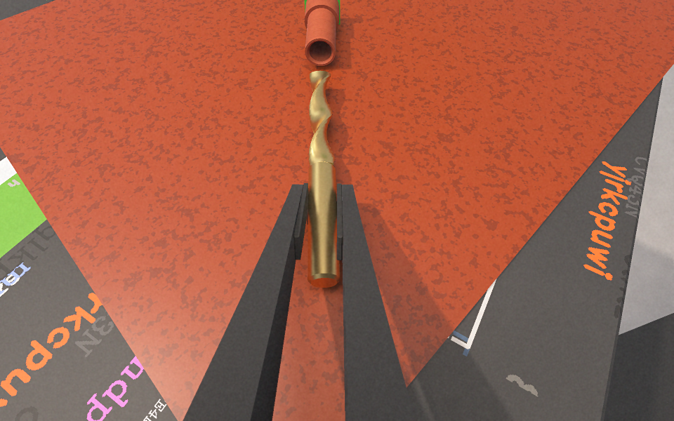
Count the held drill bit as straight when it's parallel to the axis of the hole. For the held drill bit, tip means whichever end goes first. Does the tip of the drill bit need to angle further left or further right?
Further right

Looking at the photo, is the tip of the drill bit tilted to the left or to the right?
To the left.

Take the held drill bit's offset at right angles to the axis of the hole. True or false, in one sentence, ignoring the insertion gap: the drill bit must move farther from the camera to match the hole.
False, it must not move farther from the camera.

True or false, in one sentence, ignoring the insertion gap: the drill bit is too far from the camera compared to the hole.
True, it is too far from the camera.

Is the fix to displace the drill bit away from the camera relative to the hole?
No
